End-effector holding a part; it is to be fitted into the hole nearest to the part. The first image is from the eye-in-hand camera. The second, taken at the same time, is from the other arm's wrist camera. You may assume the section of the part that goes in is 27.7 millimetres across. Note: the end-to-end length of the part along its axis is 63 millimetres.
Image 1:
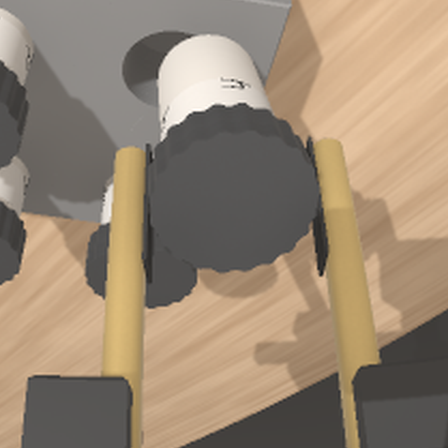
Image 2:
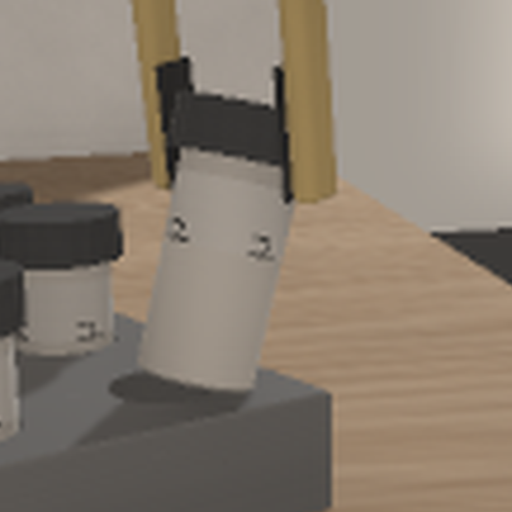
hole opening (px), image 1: (171, 72)
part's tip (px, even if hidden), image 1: (206, 79)
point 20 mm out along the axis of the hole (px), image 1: (170, 119)
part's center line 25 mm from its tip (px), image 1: (216, 120)
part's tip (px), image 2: (194, 378)
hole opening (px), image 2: (166, 385)
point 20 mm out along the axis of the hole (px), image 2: (163, 303)
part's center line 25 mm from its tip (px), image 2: (217, 273)
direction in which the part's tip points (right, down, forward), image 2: [-0.20, 0.95, 0.23]
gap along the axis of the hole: 4 mm
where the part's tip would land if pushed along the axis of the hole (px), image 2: (194, 393)
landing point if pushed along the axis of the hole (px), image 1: (206, 71)

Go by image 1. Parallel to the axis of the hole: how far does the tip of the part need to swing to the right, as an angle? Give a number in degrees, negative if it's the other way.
+3.8

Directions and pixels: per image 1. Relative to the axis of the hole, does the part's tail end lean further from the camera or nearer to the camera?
nearer

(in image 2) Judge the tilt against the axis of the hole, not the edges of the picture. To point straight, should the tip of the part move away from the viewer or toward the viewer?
away

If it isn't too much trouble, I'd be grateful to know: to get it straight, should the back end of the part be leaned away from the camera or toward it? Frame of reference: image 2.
Toward

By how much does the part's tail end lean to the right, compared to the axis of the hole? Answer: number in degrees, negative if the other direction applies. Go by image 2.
+13.9
